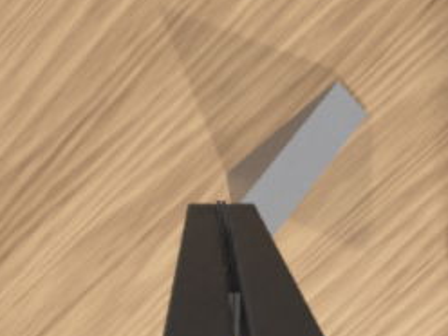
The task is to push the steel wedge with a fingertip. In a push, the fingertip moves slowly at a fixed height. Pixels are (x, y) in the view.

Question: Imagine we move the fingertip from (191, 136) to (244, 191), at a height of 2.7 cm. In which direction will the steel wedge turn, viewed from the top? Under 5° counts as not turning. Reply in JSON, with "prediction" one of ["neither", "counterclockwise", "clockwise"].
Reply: {"prediction": "counterclockwise"}
